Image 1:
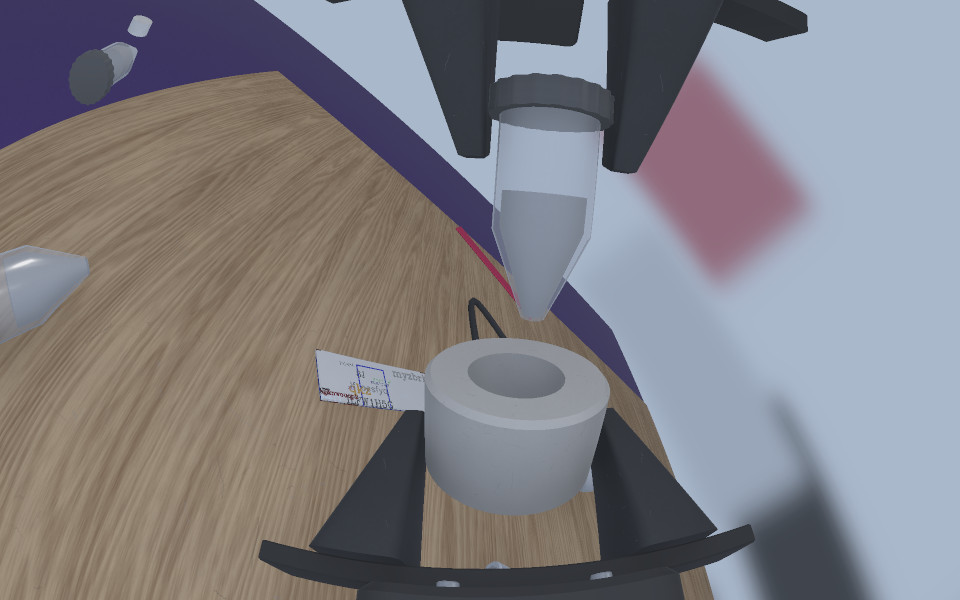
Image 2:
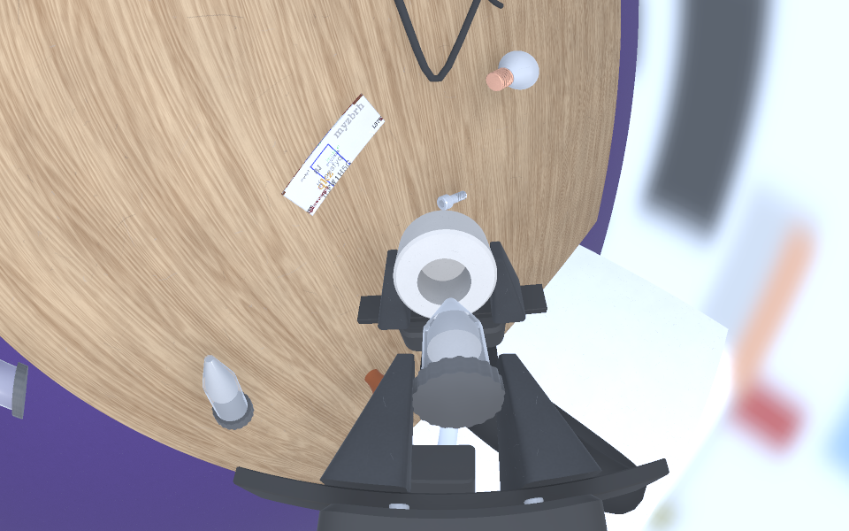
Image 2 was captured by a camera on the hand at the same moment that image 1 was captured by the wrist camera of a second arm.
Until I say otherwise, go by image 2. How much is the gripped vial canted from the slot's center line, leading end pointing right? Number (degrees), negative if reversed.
0
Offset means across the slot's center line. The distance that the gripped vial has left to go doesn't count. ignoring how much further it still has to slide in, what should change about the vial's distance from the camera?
make it closer
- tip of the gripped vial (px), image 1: [532, 317]
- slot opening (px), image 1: [516, 373]
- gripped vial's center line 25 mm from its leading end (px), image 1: [541, 224]
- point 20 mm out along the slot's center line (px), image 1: [523, 307]
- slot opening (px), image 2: [444, 282]
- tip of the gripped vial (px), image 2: [450, 303]
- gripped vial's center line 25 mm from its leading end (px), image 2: [453, 337]
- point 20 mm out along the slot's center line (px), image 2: [445, 304]
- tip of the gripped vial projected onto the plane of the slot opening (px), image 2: [448, 284]
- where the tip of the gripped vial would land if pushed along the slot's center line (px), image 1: [525, 375]
